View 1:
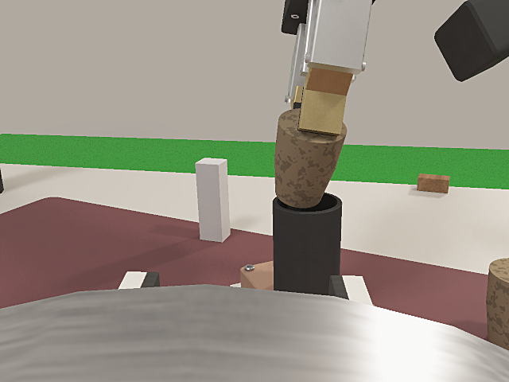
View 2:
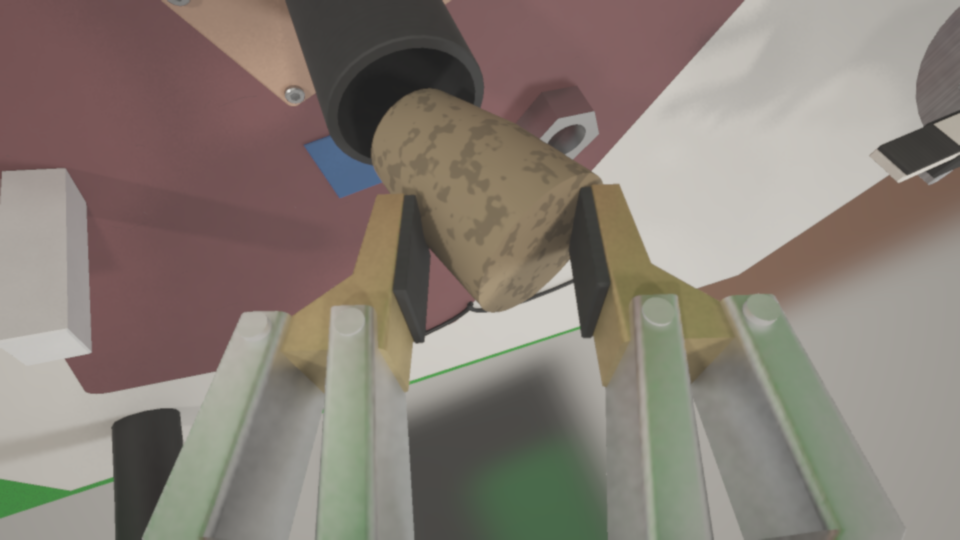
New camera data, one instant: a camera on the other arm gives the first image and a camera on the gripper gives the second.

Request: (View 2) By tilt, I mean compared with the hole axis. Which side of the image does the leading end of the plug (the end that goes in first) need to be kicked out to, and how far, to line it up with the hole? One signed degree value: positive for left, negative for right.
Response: -20°
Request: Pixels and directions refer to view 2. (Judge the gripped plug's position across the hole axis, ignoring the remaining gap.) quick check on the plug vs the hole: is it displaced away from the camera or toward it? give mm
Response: away from the camera, 4.9 mm
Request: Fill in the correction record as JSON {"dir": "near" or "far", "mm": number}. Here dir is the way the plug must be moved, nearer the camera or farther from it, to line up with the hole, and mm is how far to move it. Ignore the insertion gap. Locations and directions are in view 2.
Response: {"dir": "near", "mm": 4.9}
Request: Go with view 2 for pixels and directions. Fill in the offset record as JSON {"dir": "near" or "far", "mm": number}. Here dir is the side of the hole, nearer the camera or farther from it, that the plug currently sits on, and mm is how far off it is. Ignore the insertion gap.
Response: {"dir": "far", "mm": 4.9}
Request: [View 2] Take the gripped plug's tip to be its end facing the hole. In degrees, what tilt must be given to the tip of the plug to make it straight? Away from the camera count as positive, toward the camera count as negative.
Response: -5°
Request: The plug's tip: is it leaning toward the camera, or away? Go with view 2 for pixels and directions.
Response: away
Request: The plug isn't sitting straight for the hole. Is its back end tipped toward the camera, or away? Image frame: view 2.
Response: Toward
